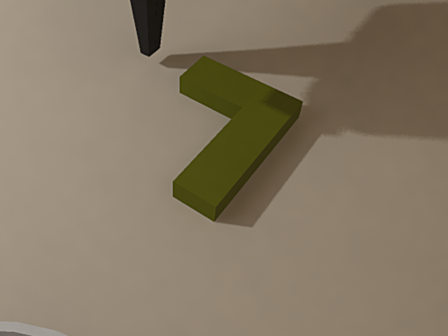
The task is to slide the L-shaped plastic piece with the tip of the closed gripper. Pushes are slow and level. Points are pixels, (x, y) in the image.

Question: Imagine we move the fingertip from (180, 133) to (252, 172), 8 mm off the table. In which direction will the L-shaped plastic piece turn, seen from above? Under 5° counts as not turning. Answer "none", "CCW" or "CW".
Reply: CCW
